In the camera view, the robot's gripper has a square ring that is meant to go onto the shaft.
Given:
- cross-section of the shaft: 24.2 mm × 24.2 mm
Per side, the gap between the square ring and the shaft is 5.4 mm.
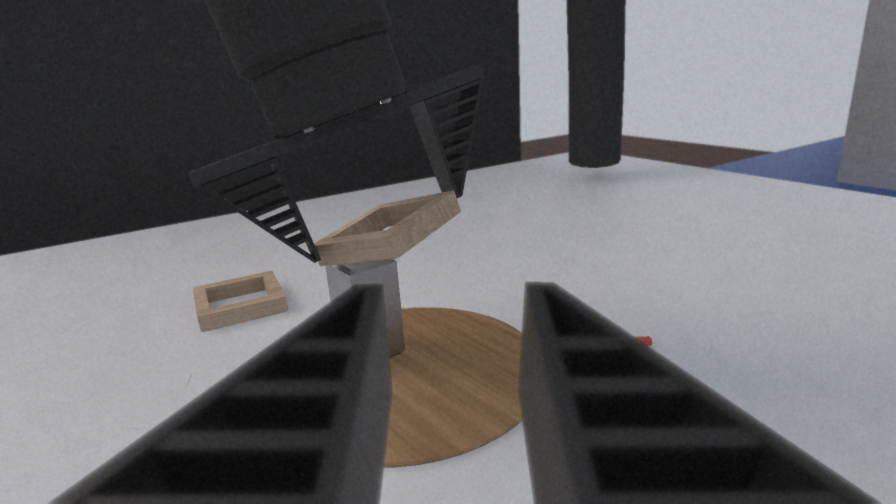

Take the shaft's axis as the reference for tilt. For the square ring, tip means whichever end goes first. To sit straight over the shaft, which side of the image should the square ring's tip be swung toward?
Left
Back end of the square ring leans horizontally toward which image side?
Left
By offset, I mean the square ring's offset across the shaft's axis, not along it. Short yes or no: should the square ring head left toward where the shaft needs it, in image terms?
Yes
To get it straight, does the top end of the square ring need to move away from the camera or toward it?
Toward
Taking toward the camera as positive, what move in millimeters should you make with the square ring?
-7 mm
